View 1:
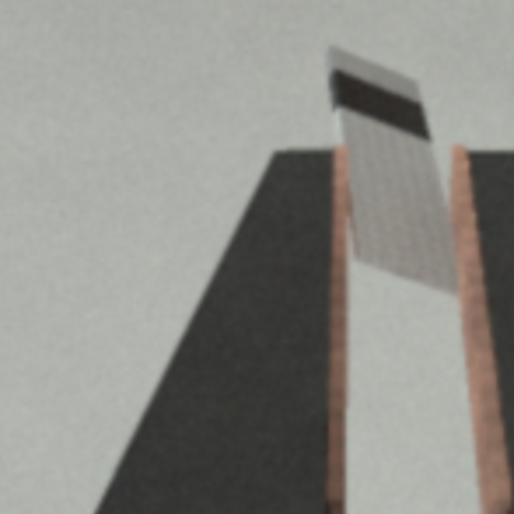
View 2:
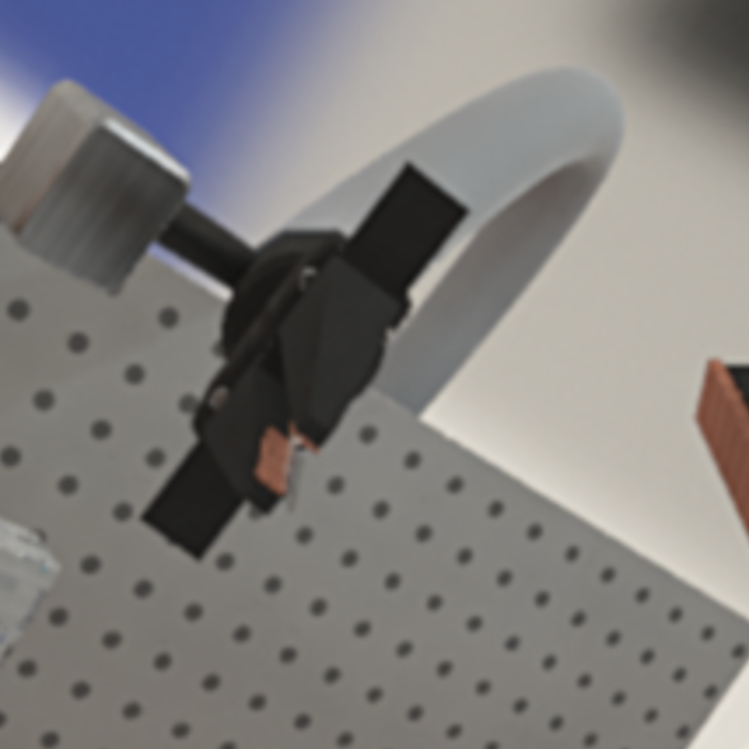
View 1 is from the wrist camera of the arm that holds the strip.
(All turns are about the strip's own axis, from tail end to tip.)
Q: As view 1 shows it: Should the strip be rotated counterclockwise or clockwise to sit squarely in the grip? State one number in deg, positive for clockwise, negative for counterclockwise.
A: -26
